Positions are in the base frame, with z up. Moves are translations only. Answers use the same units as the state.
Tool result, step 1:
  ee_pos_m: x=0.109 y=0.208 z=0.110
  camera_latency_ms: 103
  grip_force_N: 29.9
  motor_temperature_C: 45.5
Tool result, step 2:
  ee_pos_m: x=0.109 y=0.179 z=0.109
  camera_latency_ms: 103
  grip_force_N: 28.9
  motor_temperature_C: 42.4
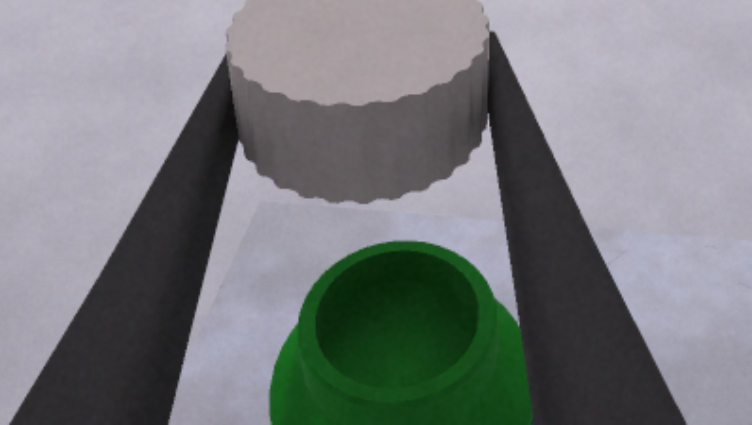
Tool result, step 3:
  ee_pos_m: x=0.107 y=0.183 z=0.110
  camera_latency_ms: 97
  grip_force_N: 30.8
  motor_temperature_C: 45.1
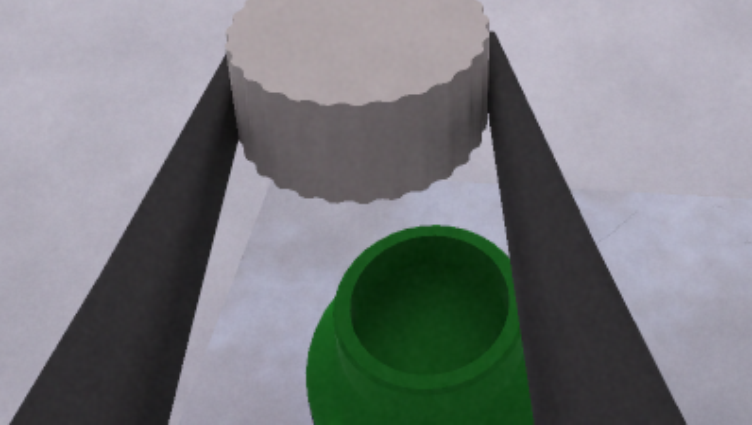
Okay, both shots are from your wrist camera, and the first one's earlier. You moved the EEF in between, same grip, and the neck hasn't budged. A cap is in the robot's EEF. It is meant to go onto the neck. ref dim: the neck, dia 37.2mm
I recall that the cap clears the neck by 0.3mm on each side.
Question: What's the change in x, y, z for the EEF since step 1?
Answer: x=-0.002 y=-0.025 z=0.000
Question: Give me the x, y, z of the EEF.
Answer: x=0.107 y=0.183 z=0.110
